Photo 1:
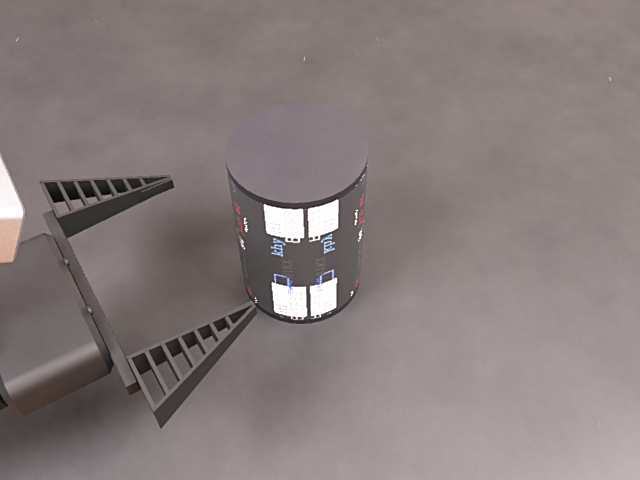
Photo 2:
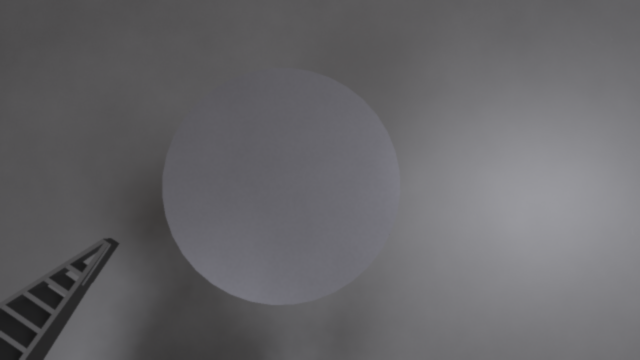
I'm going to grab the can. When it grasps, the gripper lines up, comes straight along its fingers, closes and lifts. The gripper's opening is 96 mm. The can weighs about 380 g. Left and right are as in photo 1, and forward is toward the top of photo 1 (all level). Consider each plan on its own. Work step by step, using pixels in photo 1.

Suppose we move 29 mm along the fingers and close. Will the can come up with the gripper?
Open fingertips: [219, 164] and [302, 279]
Their height above the table: 72 mm
Way in: clear.
The fingers overlap it by 11 mm from their tips.
They meet a corner or a slope.
That's too steep for friction to hold.
Answer: No

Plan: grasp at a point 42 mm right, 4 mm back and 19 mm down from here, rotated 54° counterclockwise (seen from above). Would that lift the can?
Open fingertips: [204, 260] and [378, 272]
Their height above the table: 54 mm
Way in: clear.
The fingers overlap it by 3 mm from their tips.
They only catch its edge, so the first finger pushes it aside.
Answer: No
